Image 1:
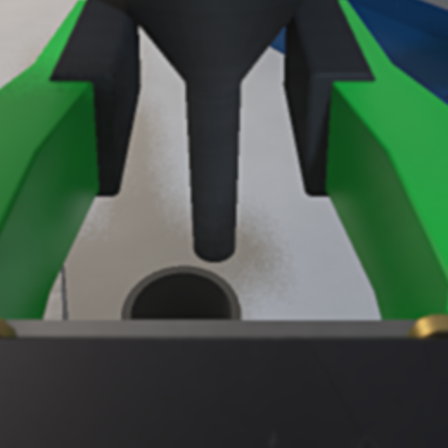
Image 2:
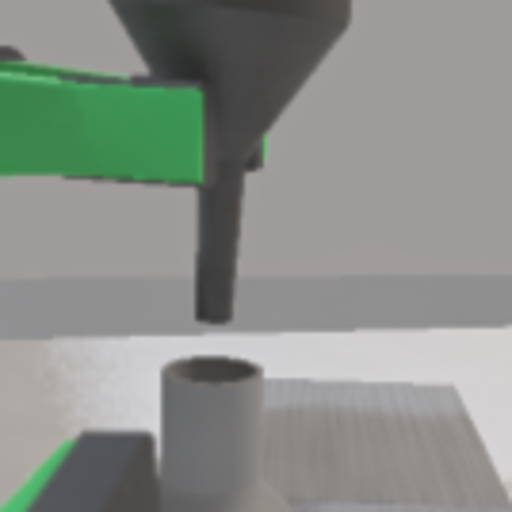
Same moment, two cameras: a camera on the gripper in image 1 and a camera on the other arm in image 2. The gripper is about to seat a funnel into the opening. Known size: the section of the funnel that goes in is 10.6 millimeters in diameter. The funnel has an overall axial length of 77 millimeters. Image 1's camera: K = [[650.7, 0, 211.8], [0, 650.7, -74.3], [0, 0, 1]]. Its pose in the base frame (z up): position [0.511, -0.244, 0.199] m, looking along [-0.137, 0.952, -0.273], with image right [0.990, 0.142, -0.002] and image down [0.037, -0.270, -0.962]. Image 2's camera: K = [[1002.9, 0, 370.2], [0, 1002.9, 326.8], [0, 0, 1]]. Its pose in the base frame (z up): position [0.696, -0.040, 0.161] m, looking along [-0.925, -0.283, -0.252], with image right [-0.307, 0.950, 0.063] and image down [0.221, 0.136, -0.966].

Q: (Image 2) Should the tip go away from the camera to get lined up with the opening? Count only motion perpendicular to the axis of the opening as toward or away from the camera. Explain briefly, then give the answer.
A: Image 2: tip at [213, 319], opening at [213, 369]
Image 1: tip at [214, 247], opening at [181, 312]
Let g be the gap along the axis, d the offset away from image 2's camera, and s the offset to the right in image 2
s ≈ -0.3 mm
In image 2 it looks 11.4 mm out along the axis: 0.95 g + 0.3 d = 11.4
In image 1 it looks 6.8 mm across the axis (right is positive): -0.97 d - 0.25 s = 6.8
Solving: g = 14.2 mm, d = -6.9 mm
Final answer: yes
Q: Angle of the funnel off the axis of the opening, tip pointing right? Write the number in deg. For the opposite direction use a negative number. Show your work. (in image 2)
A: Tip at [213, 319]
50 mm back along its center line: [226, 94]
If it were straight, that would be at [218, 93]
The difference has a component of 7.5 px right
At about 4.72 px/mm, that's 7.5 / 4.72 = 1.6 mm
Its upper end leans asin(1.6 / 50) = 2° that way, so its tip points left
Final answer: -2
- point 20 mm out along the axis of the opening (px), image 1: [179, 229]
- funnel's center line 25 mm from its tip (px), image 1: [213, 134]
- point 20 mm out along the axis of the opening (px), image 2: [215, 287]
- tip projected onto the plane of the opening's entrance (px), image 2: [211, 378]
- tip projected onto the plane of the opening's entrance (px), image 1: [214, 304]
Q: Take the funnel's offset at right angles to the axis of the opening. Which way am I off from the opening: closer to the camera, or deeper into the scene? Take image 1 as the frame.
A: Deeper into the scene.
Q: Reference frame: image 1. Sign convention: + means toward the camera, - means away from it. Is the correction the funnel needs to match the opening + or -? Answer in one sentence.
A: The correction is +.
